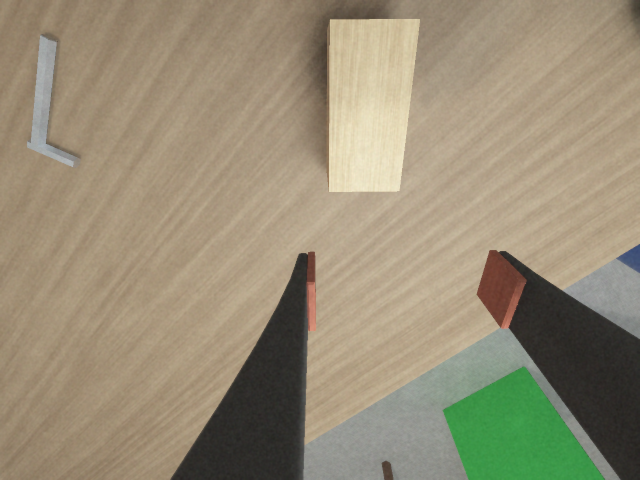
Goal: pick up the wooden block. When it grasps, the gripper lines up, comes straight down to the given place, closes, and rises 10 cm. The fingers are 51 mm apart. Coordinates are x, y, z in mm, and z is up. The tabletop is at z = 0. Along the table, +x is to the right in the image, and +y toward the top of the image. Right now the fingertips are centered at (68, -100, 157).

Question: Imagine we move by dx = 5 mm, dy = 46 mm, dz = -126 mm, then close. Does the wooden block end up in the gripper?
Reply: Yes.

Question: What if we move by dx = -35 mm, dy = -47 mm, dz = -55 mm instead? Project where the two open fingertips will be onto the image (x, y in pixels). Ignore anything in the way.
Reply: (250, 287) and (346, 286)

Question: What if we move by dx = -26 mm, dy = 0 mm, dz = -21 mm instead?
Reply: (243, 241) and (383, 239)
